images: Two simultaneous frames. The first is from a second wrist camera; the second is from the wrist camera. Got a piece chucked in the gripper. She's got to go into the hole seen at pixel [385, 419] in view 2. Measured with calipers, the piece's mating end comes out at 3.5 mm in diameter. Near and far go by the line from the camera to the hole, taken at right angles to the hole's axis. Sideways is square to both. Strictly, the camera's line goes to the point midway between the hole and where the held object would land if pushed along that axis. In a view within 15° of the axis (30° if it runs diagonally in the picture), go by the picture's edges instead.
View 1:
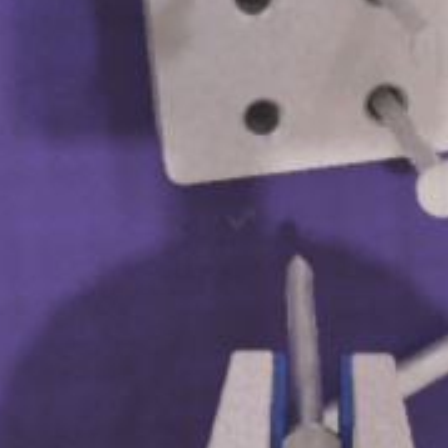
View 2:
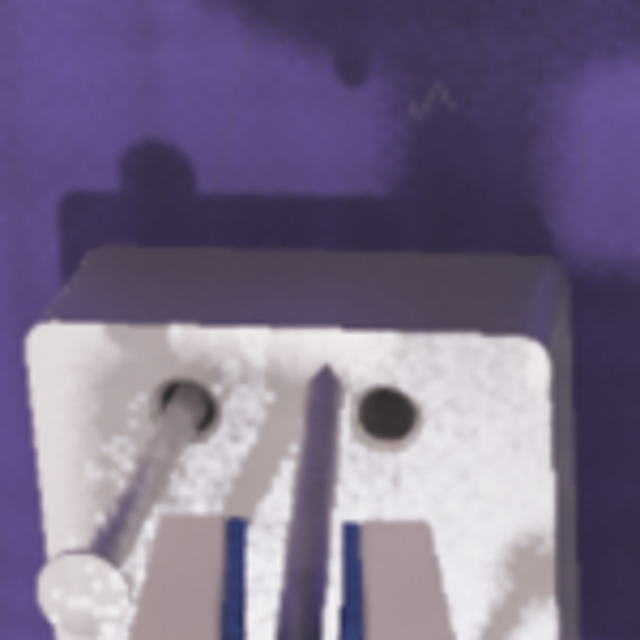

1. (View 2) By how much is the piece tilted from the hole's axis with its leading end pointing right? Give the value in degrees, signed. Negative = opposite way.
-8
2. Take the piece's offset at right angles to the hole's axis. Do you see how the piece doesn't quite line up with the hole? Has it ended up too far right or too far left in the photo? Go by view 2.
It's ended up too far left.
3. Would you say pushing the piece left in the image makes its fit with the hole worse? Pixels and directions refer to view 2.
Yes
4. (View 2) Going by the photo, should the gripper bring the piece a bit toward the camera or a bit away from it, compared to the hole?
A bit away from the camera, 12 mm.
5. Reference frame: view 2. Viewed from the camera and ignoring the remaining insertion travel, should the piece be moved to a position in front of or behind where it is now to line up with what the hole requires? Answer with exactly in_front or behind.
behind
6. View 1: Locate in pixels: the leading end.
[297, 255]
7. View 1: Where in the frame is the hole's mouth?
[263, 120]
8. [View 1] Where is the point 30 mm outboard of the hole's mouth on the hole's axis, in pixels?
[298, 197]
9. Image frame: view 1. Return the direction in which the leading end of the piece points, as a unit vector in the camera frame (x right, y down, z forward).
[-0.03, -0.32, 0.95]
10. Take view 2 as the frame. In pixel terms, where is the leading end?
[327, 365]
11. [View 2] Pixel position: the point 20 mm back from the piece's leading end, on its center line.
[315, 480]
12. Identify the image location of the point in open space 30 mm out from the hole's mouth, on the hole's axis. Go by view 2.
[322, 585]
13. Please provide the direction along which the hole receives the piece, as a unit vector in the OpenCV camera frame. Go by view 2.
[0.21, -0.31, 0.93]
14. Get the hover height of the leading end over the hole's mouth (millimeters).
18
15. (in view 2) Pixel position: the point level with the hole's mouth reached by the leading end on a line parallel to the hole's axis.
[366, 278]
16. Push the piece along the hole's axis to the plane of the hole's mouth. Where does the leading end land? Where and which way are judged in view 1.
[276, 204]
